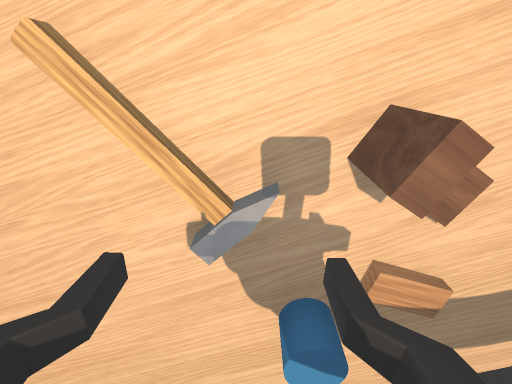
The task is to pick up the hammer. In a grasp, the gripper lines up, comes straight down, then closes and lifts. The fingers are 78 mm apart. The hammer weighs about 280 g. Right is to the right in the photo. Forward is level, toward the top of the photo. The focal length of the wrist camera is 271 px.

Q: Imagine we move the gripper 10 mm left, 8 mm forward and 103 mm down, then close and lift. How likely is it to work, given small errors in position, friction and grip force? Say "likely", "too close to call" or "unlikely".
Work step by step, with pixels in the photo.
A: Open fingertips: (172, 165) and (279, 168)
Their height above the table: 13 mm
Way in: a finger hits the hammer at (161, 174).
Answer: unlikely

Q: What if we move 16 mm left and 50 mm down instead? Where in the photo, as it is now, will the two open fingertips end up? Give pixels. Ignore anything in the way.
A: (135, 208) and (275, 212)

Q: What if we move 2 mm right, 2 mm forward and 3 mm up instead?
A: (127, 266) and (333, 271)
